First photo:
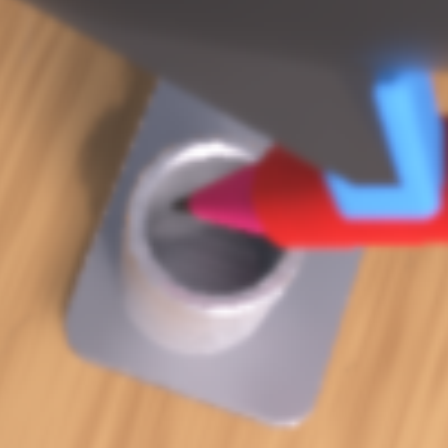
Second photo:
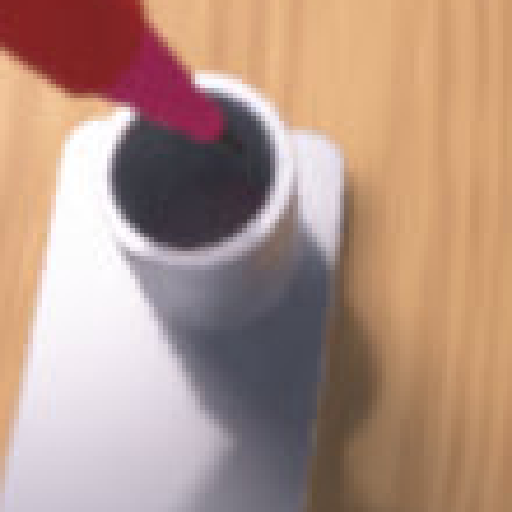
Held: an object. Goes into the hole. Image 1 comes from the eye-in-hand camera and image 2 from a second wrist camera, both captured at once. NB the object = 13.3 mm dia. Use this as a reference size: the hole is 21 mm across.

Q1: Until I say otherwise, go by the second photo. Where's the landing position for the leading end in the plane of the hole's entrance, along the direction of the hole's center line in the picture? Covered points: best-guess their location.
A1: (244, 161)

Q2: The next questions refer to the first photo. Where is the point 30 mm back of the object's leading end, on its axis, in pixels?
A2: (304, 192)

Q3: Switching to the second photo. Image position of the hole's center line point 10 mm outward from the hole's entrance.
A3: (183, 137)

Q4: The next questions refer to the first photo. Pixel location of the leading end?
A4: (174, 205)

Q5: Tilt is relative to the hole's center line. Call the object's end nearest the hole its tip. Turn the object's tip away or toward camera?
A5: toward

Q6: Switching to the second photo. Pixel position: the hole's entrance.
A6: (192, 168)

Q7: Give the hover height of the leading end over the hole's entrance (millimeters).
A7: 3.8 mm

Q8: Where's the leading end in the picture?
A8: (242, 149)

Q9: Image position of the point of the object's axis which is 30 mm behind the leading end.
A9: (90, 35)

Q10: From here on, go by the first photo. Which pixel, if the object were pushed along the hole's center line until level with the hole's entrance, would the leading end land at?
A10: (172, 214)

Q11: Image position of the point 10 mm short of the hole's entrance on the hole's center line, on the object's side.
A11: (227, 199)

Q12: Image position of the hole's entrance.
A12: (218, 221)
